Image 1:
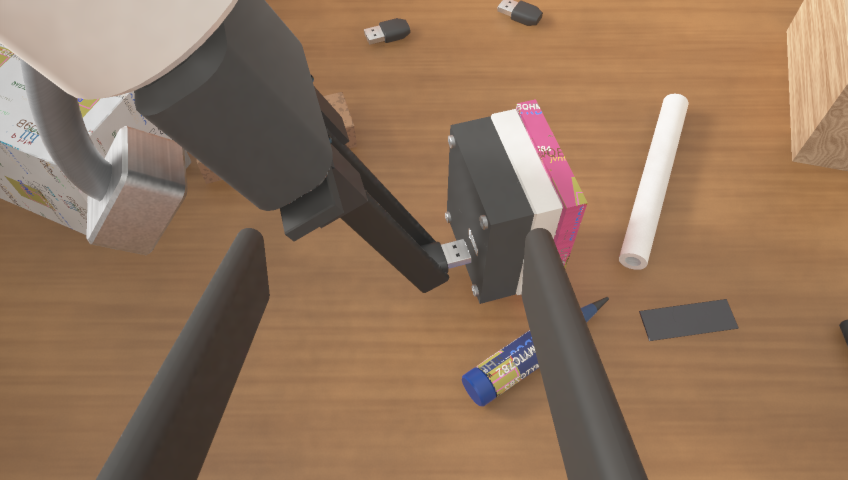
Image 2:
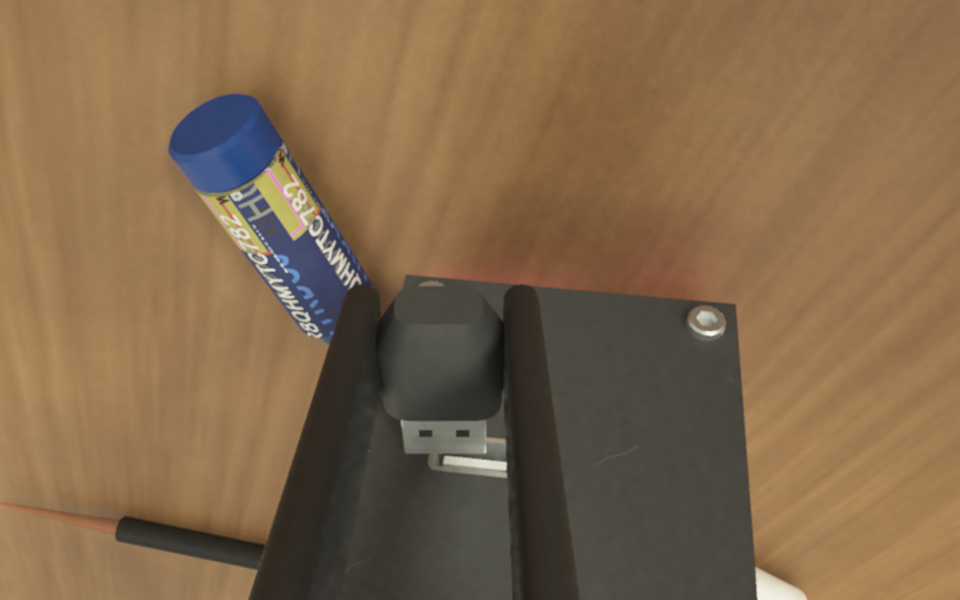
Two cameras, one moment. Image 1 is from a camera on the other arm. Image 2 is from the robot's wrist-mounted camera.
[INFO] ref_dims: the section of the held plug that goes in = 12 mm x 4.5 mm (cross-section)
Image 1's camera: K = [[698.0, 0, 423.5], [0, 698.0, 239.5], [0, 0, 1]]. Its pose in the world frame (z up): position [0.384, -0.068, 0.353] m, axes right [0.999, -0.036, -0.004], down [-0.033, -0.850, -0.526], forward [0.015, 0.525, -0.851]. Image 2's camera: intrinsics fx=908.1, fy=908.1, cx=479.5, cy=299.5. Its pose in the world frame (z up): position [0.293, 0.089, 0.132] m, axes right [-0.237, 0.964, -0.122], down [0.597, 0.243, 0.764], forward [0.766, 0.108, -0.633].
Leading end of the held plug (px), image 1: (467, 250)
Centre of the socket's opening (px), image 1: (473, 241)
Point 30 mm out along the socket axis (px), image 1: (413, 256)
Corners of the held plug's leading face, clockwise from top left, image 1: (463, 238), (471, 257), (471, 263), (463, 244)
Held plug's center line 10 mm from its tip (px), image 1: (447, 255)
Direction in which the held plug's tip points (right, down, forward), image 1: [0.96, -0.25, 0.12]
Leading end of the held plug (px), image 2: (445, 441)
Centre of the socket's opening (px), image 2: (475, 455)
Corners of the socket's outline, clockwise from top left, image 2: (437, 436), (517, 445), (514, 473), (432, 465)
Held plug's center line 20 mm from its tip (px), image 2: (441, 360)
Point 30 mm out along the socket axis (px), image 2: (473, 335)
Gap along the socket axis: 4.3 mm
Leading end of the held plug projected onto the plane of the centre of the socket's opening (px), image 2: (446, 455)
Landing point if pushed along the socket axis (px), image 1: (476, 248)
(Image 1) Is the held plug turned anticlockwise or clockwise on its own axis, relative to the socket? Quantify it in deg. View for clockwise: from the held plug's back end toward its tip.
7 degrees anticlockwise
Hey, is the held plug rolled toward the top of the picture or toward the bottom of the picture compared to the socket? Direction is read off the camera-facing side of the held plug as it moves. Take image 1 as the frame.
Up
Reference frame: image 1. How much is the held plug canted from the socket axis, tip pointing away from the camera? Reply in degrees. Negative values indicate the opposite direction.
-1
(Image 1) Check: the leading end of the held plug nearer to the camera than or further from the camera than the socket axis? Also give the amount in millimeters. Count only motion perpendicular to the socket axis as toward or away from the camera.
2.7 mm nearer
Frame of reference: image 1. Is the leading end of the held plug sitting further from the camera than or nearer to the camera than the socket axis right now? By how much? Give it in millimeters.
2.7 mm nearer
